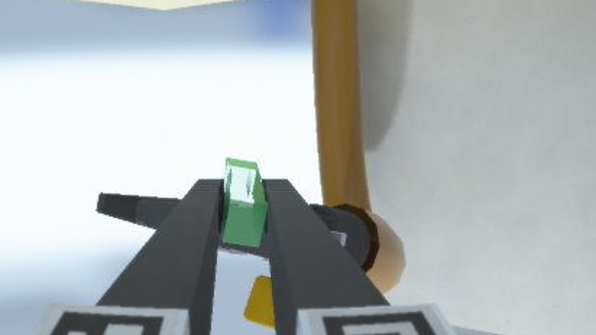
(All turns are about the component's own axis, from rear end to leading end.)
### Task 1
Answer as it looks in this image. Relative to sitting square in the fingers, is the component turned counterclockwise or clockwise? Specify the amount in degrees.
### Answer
10.7 deg clockwise
